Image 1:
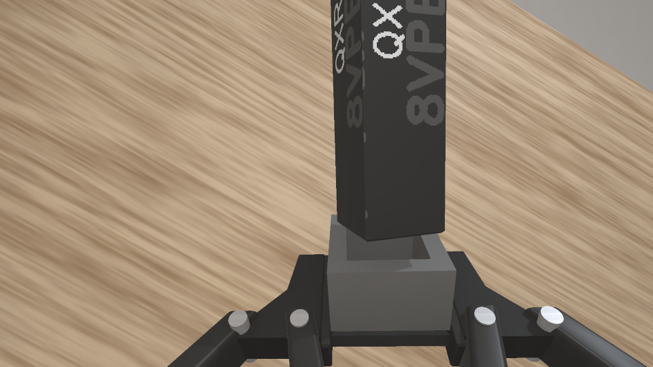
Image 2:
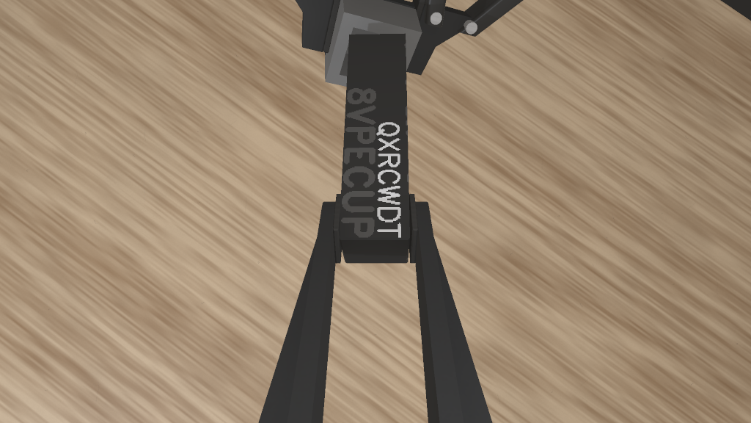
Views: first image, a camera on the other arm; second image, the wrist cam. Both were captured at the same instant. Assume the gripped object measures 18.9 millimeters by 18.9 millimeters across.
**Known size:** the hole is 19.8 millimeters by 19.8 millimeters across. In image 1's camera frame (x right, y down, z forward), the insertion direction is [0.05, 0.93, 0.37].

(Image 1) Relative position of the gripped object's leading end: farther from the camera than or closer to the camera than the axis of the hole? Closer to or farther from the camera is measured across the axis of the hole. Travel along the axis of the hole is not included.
closer
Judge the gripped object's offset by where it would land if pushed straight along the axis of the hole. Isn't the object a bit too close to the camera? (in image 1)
Yes
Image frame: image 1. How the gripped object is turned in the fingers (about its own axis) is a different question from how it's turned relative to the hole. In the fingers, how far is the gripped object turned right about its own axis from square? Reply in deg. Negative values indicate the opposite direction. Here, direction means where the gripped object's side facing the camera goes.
1.8
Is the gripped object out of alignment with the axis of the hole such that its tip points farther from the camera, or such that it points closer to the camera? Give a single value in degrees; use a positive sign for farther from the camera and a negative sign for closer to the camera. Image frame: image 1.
-15.3
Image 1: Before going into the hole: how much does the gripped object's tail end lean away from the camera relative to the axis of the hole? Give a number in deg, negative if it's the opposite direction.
15.3
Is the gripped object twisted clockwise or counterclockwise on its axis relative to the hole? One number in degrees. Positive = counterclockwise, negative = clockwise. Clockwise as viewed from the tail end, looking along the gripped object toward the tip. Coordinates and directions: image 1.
19.7
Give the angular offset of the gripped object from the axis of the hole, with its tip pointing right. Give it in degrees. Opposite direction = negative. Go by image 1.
1.4
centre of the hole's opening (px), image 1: (383, 237)
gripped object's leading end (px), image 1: (386, 227)
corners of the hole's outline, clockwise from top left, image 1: (345, 221), (413, 219), (430, 259), (346, 260)
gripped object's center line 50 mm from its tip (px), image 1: (383, 10)
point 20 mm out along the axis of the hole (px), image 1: (384, 166)
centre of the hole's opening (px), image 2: (371, 58)
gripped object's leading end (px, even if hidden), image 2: (378, 53)
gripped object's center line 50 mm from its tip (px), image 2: (376, 175)
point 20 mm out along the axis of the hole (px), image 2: (376, 89)
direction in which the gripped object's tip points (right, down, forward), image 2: [0.01, -0.89, 0.45]
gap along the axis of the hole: 6.4 mm
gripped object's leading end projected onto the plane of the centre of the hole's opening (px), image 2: (376, 43)
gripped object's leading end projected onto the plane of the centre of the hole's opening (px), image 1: (386, 250)
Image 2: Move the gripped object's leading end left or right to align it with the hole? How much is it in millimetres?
left, 2.4 mm
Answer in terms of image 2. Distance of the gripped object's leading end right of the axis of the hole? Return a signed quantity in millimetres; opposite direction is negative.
2.4
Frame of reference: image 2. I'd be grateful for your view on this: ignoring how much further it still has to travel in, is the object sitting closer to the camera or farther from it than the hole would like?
closer
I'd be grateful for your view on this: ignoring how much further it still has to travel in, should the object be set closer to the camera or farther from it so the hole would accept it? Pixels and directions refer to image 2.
farther
